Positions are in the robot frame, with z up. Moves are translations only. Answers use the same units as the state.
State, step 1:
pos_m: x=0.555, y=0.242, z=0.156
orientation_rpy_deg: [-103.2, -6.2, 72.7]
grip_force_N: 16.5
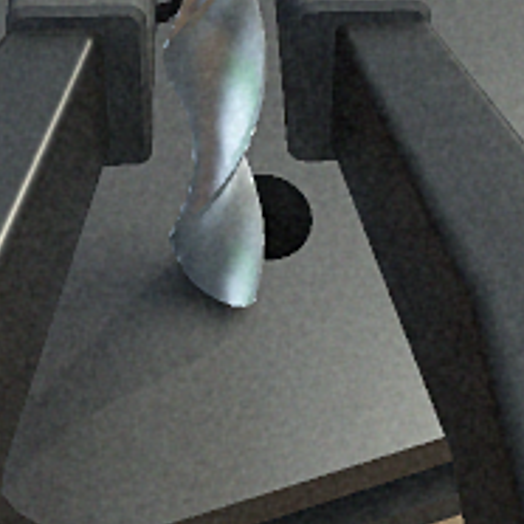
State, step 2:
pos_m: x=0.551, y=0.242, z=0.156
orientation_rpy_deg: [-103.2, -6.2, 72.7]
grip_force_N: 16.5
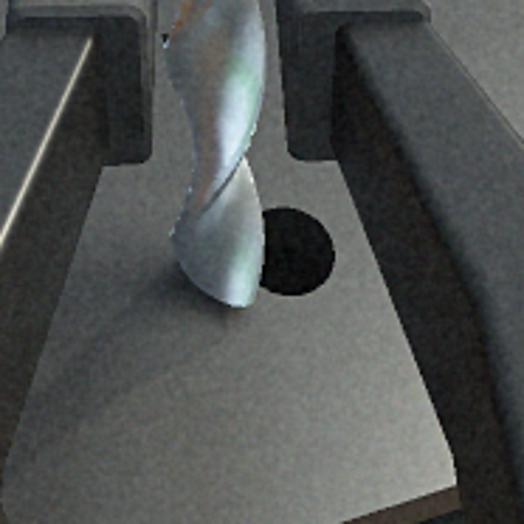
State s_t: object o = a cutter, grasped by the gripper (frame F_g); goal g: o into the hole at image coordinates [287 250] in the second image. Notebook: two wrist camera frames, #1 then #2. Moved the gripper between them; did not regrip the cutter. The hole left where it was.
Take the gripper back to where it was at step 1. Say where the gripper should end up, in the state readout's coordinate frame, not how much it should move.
x=0.555, y=0.242, z=0.156
